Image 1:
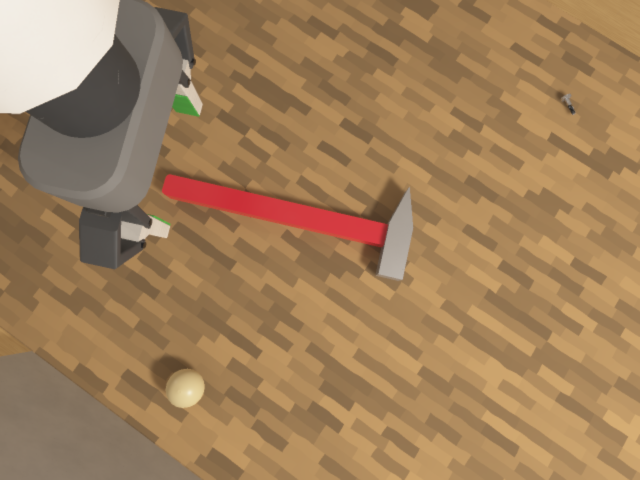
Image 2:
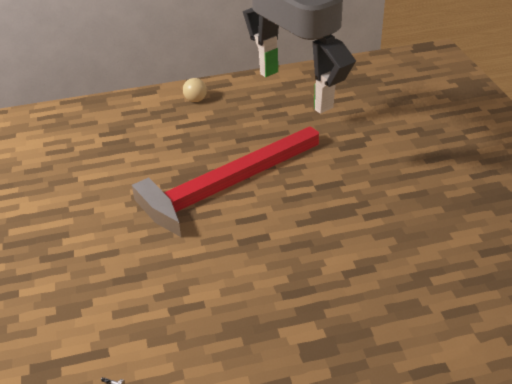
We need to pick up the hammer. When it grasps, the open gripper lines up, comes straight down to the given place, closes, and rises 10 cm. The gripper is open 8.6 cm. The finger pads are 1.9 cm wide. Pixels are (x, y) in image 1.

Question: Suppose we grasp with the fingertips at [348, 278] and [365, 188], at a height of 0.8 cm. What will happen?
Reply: It's held firmly, and lifts cleanly.
